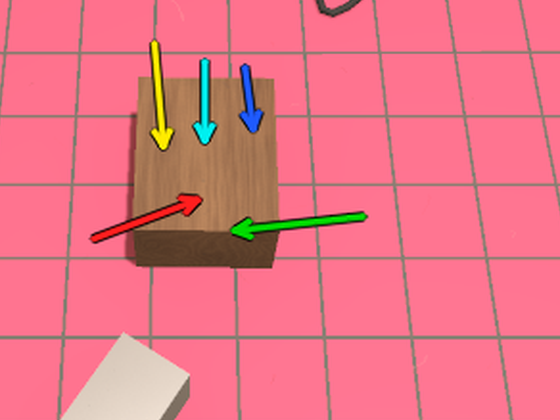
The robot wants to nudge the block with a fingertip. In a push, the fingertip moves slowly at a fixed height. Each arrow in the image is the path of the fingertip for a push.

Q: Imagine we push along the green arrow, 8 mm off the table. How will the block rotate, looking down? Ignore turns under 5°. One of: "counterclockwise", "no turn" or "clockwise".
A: clockwise
